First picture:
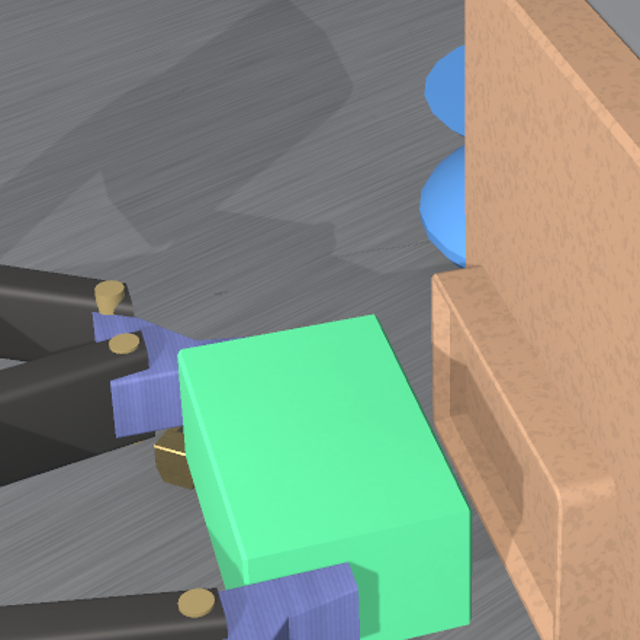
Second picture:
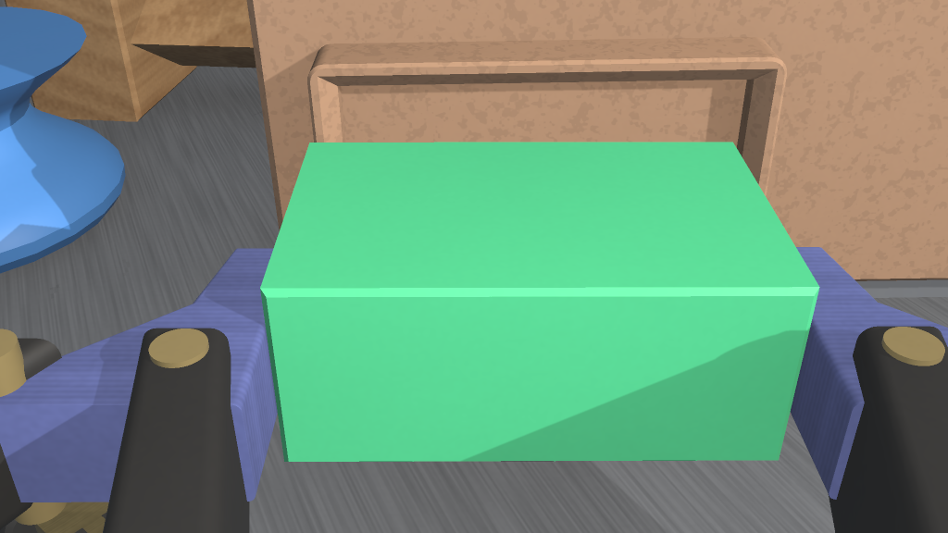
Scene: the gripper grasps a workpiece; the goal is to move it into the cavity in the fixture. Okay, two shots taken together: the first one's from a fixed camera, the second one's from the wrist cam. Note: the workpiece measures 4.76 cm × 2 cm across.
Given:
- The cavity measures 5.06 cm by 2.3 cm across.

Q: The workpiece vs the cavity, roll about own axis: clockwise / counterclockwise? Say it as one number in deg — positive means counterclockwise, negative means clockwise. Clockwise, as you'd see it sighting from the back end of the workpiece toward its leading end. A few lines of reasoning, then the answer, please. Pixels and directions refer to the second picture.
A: Across its leading end, its midline runs from (322, 217) to (714, 217)
Matched to the cavity, that would run from (322, 220) to (714, 214)
So it's rolled about 1° clockwise
=> -1
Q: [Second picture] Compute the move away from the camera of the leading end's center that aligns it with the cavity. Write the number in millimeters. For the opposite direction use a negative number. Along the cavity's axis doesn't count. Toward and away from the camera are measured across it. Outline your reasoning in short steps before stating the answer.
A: The second picture: leading end at (518, 217), cavity at (544, 175)
The first picture: leading end at (422, 459), cavity at (488, 456)
Let g be the gap along the axis, d the offset away from the second picture's camera, and s the offset to the right in the second picture
s ≈ -3.8 mm
In the second picture it looks 4.4 mm out along the axis: 0.45 g + 0.89 d + 0.03 s = 4.4
In the first picture it looks 9.6 mm out along the axis: 0.97 g + 0.13 d - 0.21 s = 9.6
Solving: g = 9.0 mm, d = 0.5 mm
=> -0.5
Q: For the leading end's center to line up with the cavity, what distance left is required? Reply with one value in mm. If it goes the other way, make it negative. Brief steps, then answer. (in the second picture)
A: Leading end at (518, 217), cavity at (544, 175)
Gap along the axis ≈ 9.0 mm
Pushed straight in, it lands at (515, 183)
Its miss has a component of 30.1 px left
Scale that way ≈ 7.93 px/mm
Offset = 30.1 / 7.93 = 3.8 mm
=> -3.8
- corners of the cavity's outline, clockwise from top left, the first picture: (437, 298), (550, 501), (547, 634), (438, 419)
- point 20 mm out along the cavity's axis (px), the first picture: (355, 484)
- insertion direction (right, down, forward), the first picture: [0.94, -0.14, 0.30]
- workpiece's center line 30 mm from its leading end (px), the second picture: (535, 376)
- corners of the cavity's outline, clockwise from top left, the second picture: (335, 92), (758, 85), (732, 250), (351, 255)
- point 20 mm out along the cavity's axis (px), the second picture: (558, 257)
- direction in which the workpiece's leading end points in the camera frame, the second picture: [-0.01, -0.52, 0.85]
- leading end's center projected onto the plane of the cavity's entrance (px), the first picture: (481, 447)
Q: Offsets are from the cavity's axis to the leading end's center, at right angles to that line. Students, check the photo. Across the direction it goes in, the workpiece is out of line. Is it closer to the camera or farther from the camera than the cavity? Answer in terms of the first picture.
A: Farther
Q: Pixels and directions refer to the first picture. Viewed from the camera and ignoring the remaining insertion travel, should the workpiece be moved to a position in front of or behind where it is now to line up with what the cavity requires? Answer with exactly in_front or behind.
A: in_front
